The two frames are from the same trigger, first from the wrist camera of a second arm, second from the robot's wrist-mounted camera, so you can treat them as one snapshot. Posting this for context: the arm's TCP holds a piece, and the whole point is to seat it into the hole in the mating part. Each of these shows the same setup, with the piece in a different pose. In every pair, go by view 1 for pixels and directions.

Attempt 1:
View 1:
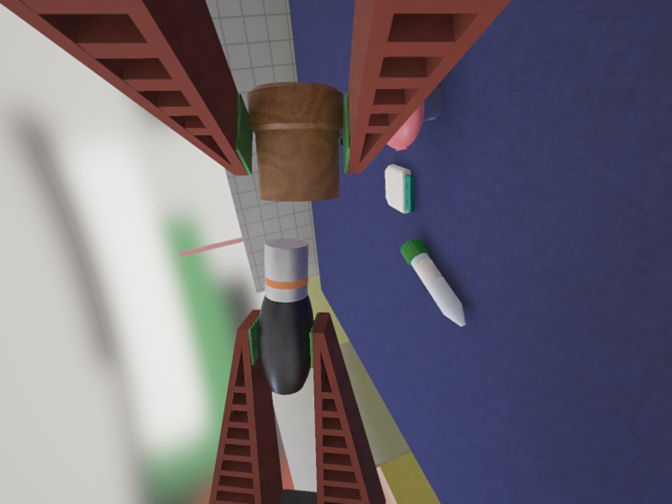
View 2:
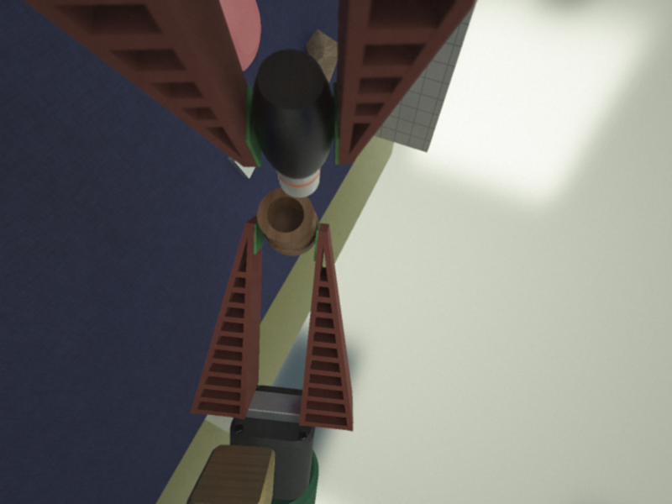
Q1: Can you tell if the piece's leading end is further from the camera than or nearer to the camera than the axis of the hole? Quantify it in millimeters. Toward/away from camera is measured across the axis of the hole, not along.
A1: Further, 11 mm
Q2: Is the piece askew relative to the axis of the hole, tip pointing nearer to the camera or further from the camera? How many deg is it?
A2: Nearer, 0.8°
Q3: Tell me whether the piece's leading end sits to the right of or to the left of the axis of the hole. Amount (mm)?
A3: Left, 5 mm
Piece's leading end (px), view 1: (286, 243)

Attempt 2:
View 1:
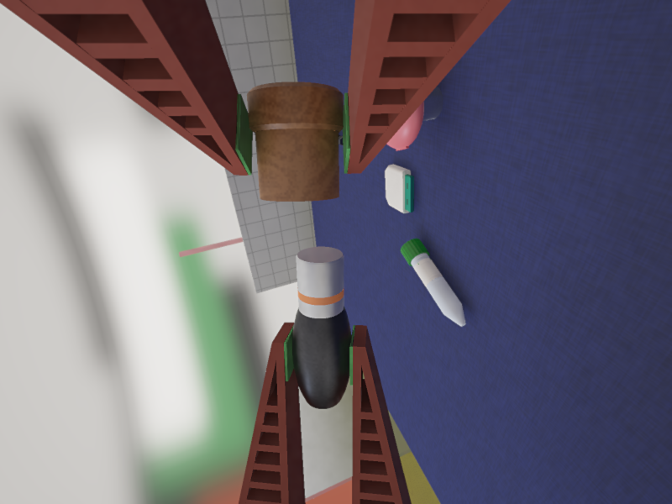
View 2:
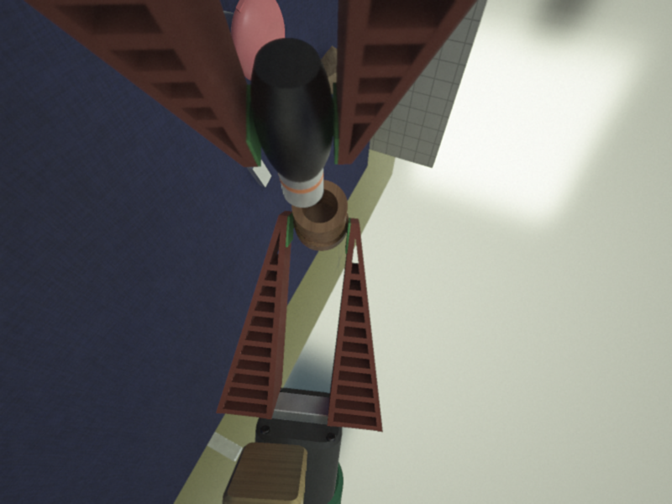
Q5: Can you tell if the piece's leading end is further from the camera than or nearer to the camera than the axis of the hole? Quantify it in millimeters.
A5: Nearer, 1 mm
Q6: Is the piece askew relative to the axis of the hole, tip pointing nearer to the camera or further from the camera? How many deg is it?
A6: Nearer, 5.5°
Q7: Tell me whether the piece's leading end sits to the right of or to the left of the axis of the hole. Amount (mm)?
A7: Right, 6 mm
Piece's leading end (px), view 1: (319, 254)

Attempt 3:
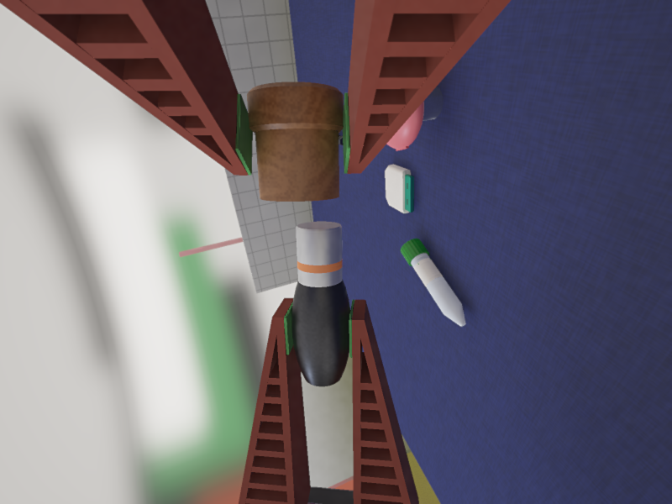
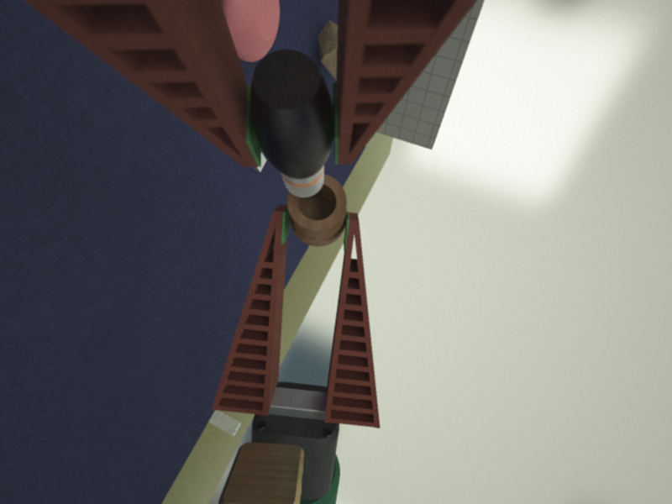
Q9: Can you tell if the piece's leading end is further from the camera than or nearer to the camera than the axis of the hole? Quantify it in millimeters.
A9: Further, 5 mm
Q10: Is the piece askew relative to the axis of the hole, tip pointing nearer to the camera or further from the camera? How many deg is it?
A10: 0.0°
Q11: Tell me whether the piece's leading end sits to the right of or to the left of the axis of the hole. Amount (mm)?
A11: Right, 6 mm
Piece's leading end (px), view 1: (318, 225)

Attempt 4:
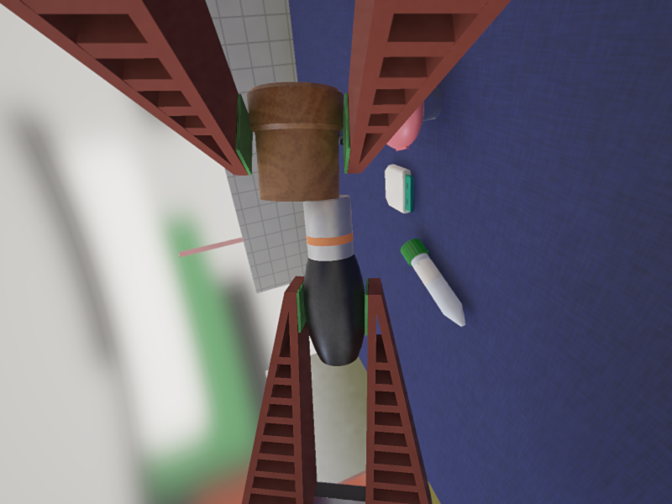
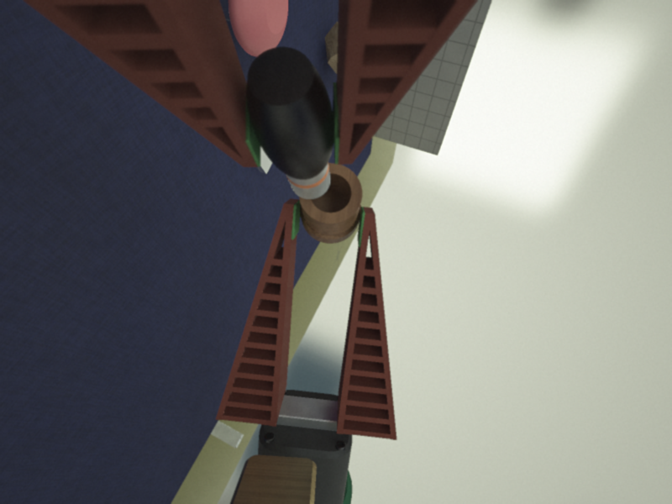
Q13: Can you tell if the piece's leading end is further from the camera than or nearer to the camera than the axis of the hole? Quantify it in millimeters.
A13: Further, 3 mm
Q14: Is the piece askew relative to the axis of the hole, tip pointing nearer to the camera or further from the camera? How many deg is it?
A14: Further, 0.5°
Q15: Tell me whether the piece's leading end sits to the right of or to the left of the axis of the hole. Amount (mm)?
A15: Right, 8 mm
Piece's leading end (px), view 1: (326, 197)

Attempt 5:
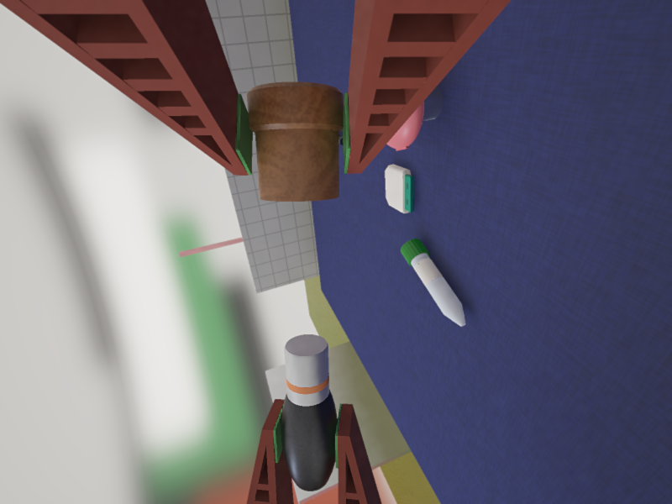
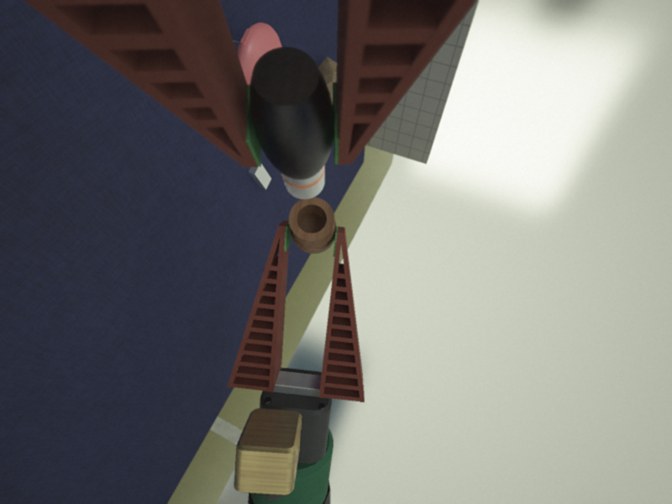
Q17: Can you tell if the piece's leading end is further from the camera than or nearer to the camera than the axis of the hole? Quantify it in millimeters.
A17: 0 mm
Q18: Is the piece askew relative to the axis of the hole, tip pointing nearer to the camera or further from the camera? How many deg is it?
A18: 0.0°
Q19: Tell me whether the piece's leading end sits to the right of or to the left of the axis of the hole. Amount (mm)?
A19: 0 mm
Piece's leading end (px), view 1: (306, 344)
